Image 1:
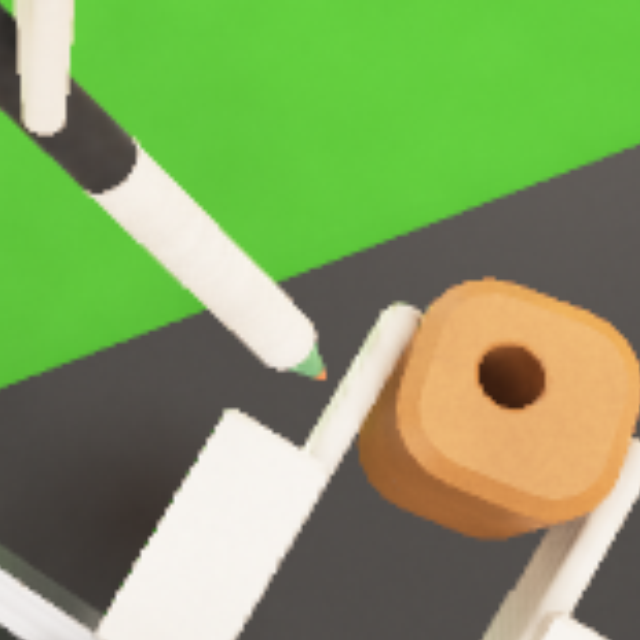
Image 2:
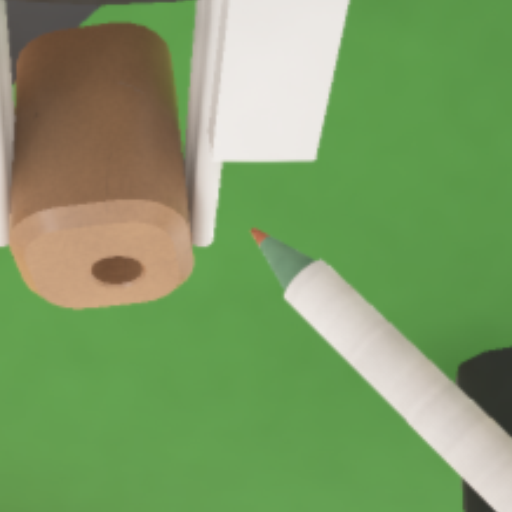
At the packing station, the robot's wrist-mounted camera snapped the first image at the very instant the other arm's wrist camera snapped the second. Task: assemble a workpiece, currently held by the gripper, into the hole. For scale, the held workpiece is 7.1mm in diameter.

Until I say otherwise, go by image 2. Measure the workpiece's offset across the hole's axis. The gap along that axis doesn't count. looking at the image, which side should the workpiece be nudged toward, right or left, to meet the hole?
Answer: left
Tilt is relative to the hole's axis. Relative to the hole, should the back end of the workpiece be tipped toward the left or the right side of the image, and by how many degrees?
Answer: Toward the left side, 34.4 degrees
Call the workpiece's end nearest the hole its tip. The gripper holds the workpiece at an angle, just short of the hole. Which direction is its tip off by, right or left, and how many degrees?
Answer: Left, 34.4 degrees
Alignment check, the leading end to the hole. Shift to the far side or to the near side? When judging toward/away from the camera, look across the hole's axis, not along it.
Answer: far side
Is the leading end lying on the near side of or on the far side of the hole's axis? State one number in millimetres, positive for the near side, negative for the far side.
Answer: 9.9
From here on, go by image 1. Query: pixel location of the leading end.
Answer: (324, 377)
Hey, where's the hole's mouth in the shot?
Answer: (512, 375)
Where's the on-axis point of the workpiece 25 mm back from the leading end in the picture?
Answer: (227, 282)
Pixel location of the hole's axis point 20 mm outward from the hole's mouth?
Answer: (553, 347)
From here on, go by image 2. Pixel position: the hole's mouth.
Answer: (117, 272)
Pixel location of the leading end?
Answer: (252, 229)
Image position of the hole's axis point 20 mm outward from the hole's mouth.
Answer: (122, 397)
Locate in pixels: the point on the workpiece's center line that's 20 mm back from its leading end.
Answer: (358, 332)
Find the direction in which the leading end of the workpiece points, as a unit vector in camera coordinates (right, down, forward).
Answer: [-0.59, -0.63, 0.51]
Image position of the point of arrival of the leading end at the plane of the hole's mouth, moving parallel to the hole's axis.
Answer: (251, 221)
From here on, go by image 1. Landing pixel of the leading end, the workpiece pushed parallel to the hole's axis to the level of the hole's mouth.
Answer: (322, 379)
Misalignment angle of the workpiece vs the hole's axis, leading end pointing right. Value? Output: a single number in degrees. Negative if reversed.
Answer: 28.6
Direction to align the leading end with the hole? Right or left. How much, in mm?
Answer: 22.1 mm right
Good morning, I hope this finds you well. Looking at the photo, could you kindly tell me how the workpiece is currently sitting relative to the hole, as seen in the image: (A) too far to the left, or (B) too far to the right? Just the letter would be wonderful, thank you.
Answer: A
